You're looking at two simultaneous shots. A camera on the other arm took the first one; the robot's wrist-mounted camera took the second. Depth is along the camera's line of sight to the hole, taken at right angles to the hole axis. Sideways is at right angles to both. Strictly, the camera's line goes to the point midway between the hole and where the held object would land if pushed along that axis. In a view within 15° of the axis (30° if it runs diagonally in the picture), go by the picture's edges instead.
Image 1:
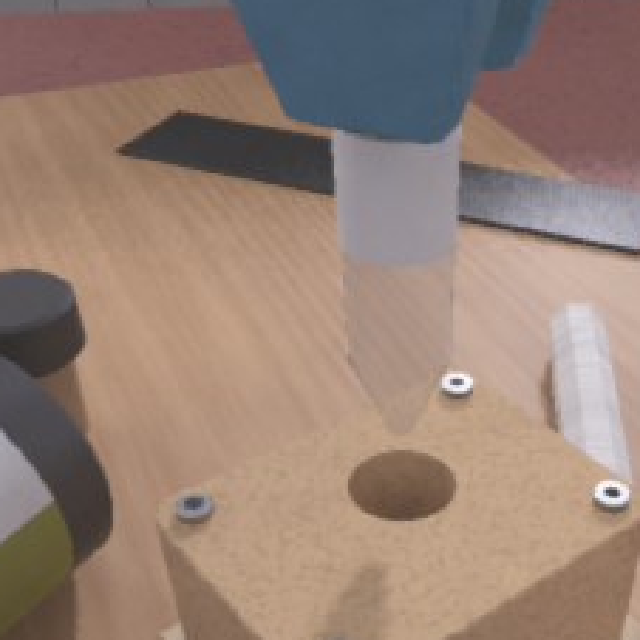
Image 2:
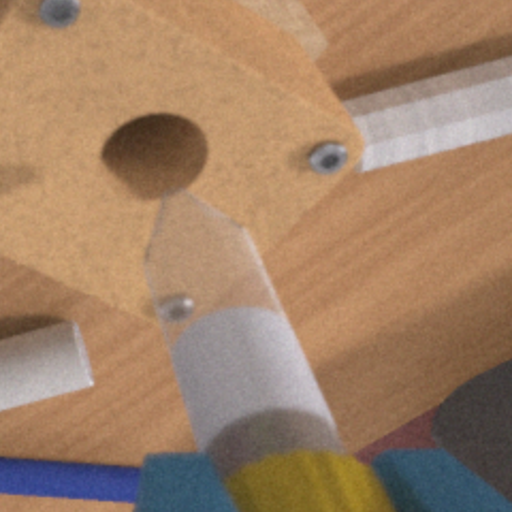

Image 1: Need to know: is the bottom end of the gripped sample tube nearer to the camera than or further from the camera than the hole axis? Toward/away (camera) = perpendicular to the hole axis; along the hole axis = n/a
Further
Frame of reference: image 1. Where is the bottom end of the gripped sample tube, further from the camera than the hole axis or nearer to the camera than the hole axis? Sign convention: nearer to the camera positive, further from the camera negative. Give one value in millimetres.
-1
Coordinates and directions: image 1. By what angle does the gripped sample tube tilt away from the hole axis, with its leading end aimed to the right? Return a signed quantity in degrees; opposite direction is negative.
0.1
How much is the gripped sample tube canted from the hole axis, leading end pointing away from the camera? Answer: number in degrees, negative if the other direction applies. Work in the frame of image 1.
0.2
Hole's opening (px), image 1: (402, 484)
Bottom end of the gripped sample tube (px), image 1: (400, 428)
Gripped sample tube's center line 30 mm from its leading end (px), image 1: (397, 225)
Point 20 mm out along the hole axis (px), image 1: (400, 369)
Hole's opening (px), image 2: (153, 158)
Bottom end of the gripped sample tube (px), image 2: (175, 196)
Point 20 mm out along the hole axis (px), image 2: (187, 249)
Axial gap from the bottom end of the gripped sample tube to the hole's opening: 10 mm
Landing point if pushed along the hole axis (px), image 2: (159, 155)
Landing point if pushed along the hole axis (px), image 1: (401, 480)
